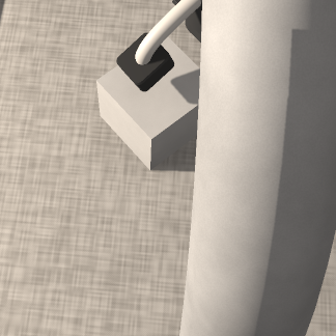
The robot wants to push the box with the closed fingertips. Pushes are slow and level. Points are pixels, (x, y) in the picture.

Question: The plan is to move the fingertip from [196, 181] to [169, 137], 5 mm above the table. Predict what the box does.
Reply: It slides along with almost no turn.
